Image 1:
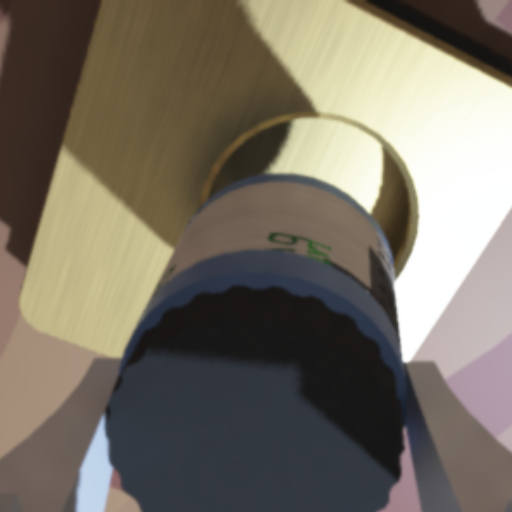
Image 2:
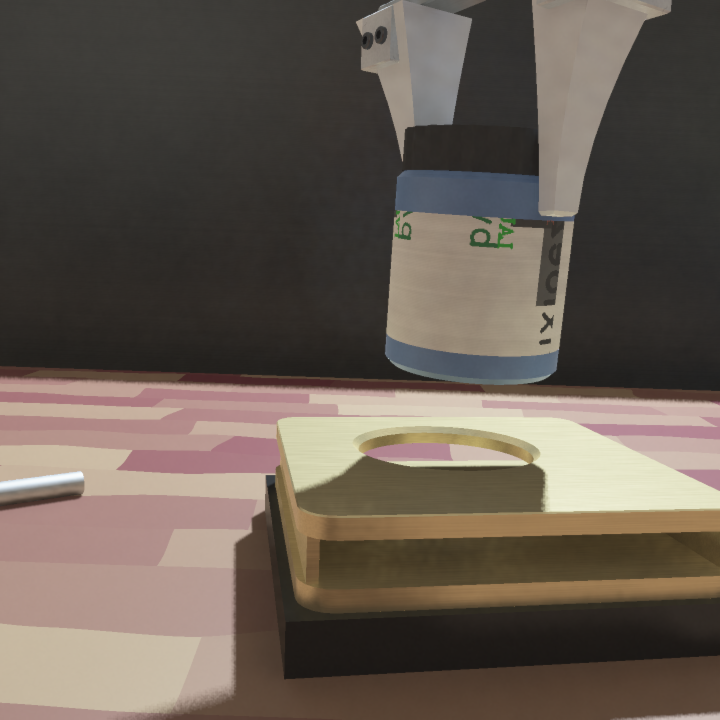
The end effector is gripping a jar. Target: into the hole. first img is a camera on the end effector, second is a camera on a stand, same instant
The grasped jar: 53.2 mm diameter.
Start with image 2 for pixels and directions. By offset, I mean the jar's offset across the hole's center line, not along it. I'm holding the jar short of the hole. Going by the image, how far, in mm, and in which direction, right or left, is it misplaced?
6.3 mm, right

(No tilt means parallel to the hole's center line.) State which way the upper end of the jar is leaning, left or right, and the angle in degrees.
Right, 2 degrees

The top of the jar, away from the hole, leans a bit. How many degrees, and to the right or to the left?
2° to the right

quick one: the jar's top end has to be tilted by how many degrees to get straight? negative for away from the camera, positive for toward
-5°

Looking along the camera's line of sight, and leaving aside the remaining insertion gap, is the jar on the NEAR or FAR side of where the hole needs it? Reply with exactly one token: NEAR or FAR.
NEAR

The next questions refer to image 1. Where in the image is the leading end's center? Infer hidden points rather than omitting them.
(283, 279)

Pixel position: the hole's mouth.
(308, 227)

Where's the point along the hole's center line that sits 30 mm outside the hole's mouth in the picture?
(313, 276)

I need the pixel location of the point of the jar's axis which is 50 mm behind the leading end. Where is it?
(263, 389)

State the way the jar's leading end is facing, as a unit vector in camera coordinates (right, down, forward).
[0.10, -0.56, 0.82]

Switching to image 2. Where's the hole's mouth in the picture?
(445, 445)

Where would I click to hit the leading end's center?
(469, 365)

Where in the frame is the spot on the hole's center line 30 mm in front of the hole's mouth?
(449, 354)

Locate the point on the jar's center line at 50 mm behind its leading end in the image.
(484, 202)

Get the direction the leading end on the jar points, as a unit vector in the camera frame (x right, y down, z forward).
[-0.06, 0.98, 0.21]

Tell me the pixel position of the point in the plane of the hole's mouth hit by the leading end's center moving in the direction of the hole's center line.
(464, 449)

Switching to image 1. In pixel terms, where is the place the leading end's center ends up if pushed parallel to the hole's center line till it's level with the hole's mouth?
(282, 235)
